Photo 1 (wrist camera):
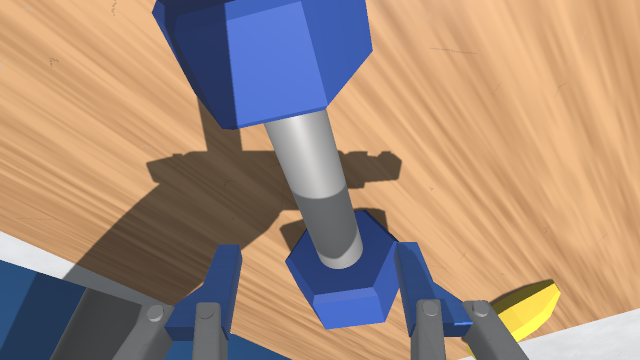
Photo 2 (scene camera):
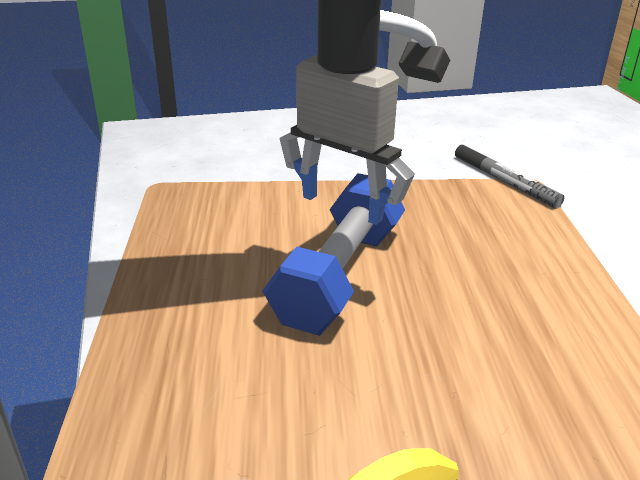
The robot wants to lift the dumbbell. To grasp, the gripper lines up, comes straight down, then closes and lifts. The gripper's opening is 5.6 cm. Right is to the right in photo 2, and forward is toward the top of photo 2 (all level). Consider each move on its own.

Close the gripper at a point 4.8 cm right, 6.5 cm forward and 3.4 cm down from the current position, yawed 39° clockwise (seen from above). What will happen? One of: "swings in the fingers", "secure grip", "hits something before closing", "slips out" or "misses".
slips out

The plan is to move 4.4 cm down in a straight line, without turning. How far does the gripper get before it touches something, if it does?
All the way

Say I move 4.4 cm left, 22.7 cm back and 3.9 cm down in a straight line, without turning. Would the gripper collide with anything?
Yes

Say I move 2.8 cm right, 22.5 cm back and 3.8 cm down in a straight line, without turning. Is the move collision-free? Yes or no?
No
